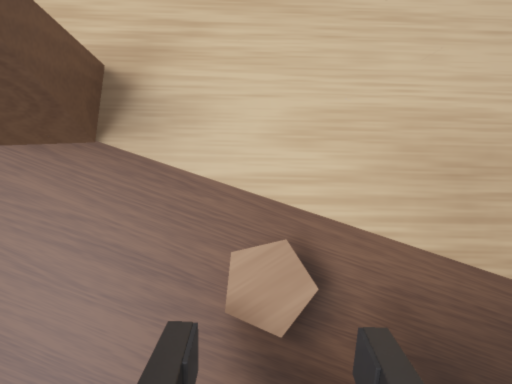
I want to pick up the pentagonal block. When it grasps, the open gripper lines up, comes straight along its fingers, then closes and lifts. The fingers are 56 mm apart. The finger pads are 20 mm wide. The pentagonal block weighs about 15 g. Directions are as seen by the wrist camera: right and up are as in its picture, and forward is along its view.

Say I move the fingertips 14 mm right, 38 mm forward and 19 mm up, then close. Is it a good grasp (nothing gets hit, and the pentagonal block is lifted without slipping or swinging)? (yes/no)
no
